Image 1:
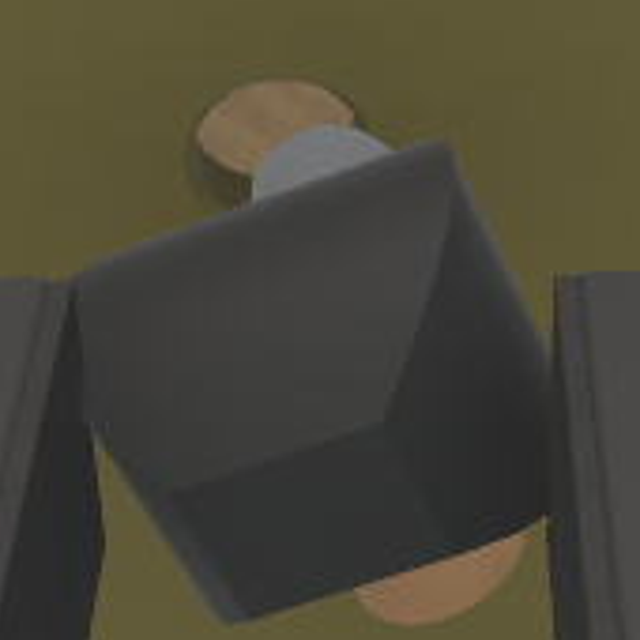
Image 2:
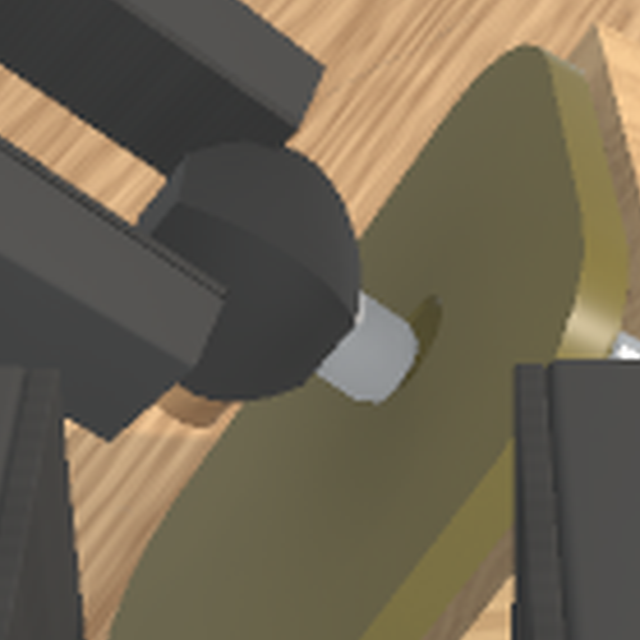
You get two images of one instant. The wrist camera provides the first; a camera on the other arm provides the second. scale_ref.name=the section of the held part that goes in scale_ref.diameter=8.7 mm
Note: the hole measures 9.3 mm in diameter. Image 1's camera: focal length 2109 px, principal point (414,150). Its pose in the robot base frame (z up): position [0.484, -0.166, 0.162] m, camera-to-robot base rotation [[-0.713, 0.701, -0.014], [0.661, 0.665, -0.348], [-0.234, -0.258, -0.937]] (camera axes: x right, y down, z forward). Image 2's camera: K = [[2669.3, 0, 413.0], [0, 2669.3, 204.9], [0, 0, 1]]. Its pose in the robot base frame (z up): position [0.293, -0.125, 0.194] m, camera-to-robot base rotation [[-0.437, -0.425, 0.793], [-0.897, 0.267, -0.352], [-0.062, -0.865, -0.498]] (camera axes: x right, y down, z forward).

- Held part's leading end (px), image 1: (333,179)
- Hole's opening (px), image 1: (279,156)
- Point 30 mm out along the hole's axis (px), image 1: (335,555)
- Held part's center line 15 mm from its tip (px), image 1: (324,348)
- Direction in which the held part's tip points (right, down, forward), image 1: [0.00, -0.54, 0.84]
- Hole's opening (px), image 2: (413,343)
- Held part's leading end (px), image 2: (395,370)
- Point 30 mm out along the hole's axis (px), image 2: (136,203)
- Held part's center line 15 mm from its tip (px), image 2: (267,283)
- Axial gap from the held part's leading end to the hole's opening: 0.6 mm
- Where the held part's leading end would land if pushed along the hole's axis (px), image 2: (401,373)
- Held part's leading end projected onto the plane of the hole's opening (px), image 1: (332,172)

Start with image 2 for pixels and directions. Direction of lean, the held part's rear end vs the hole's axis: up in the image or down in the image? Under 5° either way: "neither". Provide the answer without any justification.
Up

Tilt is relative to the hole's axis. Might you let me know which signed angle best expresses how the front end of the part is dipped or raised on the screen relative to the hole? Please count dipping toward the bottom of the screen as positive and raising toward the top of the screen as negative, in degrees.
+7.4°

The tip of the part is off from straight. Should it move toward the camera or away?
away

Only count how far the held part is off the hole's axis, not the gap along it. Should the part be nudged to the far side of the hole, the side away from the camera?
Yes

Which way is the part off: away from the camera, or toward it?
toward

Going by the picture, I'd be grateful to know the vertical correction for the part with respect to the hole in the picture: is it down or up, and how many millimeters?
Up, 3.1 mm

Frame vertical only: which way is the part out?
Toward the bottom
